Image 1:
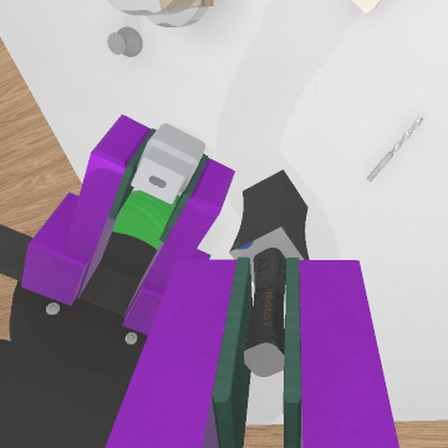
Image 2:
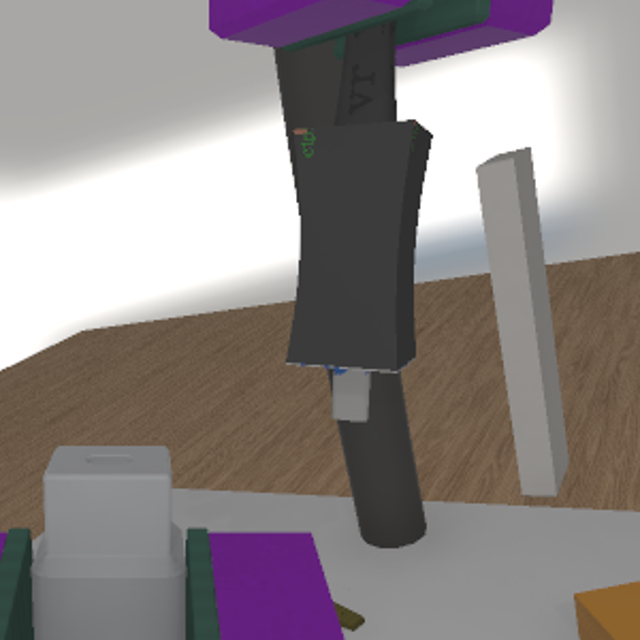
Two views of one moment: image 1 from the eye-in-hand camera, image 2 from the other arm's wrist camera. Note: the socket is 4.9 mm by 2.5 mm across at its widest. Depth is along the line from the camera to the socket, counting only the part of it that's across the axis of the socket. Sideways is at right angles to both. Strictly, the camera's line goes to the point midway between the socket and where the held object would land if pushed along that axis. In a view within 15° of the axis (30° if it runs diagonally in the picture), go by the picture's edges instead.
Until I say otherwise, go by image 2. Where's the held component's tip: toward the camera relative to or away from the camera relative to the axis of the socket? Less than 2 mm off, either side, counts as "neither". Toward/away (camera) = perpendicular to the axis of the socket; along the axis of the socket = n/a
Away
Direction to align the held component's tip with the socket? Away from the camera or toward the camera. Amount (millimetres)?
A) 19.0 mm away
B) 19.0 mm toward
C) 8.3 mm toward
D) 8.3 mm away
B
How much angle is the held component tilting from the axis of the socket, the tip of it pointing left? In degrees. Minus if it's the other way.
-1
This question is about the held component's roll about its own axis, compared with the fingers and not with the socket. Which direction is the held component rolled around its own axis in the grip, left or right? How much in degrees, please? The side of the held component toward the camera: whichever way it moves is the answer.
31° right
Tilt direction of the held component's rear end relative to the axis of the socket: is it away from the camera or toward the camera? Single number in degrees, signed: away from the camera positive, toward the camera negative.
1
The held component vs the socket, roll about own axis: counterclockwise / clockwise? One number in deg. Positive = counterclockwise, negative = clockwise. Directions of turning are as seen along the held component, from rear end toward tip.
-29
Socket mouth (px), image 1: [157, 182]
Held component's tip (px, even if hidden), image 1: [276, 186]
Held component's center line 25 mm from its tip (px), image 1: [273, 238]
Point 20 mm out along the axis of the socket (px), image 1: [132, 223]
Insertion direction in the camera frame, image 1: [0.02, -0.48, 0.88]
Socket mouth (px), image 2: [109, 459]
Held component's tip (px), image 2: [349, 418]
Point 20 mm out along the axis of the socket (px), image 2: [107, 260]
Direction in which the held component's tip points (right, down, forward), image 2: [0.01, 0.98, 0.22]
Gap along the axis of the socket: 0.2 mm
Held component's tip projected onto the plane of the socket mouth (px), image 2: [349, 420]
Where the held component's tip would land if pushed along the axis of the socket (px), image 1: [276, 185]
